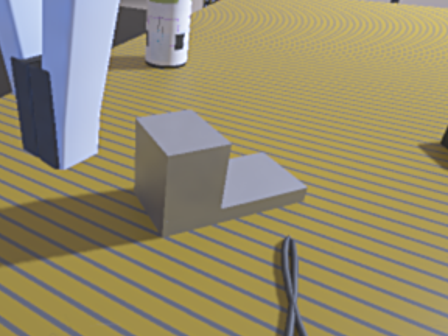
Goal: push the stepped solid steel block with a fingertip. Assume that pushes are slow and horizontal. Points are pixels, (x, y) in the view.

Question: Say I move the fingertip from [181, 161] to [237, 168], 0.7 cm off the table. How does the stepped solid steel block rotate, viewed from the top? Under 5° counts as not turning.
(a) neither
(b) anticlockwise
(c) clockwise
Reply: c
